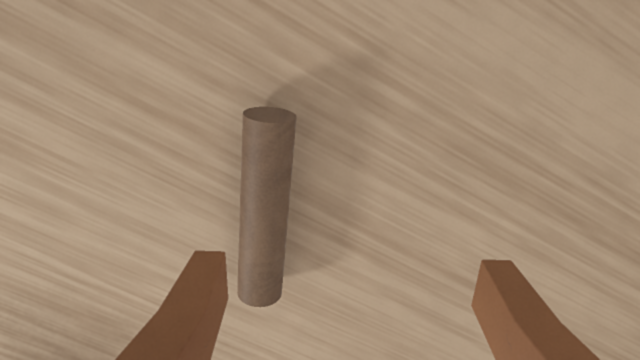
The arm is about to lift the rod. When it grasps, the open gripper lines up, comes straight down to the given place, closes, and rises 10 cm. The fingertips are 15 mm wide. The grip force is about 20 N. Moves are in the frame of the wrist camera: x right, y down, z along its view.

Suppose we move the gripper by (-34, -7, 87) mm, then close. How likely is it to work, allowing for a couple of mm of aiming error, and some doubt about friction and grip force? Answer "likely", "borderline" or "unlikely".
borderline

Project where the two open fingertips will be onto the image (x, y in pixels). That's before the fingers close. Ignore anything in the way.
(191, 218) and (332, 223)

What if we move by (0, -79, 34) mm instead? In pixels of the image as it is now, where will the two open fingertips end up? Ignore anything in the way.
(248, 12) and (439, 19)

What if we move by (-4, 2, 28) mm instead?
(231, 264) and (431, 270)

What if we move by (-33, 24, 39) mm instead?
(153, 321) and (339, 327)
